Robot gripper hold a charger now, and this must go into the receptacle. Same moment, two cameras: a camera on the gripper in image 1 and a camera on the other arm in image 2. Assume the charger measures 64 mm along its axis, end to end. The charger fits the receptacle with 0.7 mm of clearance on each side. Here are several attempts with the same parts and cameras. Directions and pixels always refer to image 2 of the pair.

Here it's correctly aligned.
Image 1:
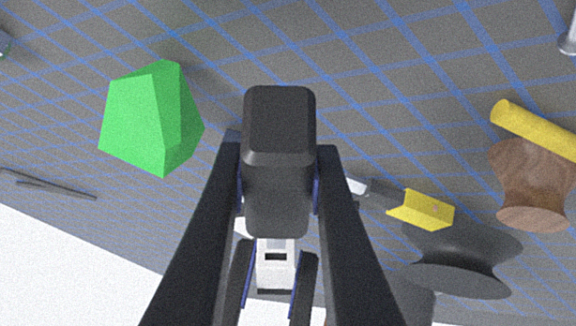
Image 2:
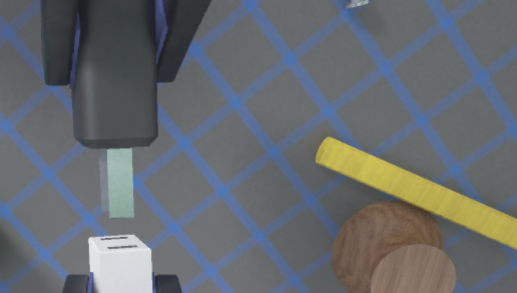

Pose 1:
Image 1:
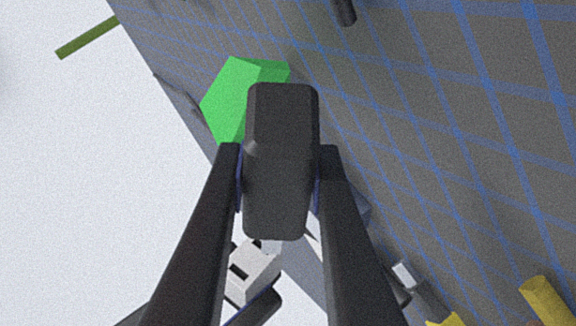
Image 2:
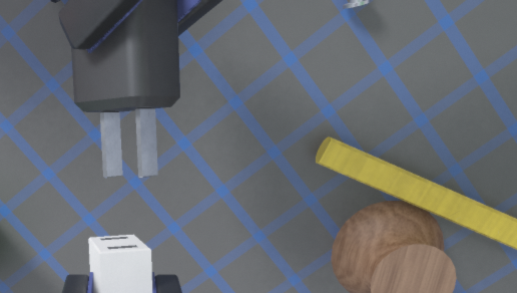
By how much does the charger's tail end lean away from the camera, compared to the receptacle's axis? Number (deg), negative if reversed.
3
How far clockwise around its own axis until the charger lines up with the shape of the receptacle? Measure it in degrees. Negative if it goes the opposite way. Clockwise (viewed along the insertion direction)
38
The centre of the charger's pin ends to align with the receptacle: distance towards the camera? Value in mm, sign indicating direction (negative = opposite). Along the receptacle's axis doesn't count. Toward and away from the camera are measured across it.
6.1
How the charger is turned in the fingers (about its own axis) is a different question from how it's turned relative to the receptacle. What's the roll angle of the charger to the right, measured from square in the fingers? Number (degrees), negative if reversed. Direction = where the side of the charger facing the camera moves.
0
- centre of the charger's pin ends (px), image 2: [130, 177]
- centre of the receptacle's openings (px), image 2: [118, 242]
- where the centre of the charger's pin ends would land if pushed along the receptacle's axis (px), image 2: [132, 237]

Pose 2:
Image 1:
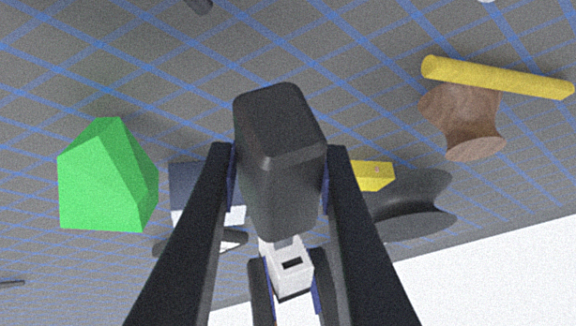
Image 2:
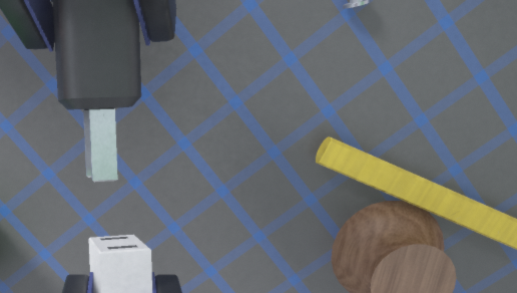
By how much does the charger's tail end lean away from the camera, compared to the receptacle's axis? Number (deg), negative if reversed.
0
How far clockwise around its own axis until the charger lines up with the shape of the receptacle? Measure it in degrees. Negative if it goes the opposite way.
-1
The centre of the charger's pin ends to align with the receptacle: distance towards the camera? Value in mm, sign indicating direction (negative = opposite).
-0.5
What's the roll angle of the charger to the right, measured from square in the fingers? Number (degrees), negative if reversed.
22
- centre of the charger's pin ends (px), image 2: [101, 178]
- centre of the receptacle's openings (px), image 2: [118, 242]
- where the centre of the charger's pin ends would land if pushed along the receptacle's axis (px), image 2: [104, 243]
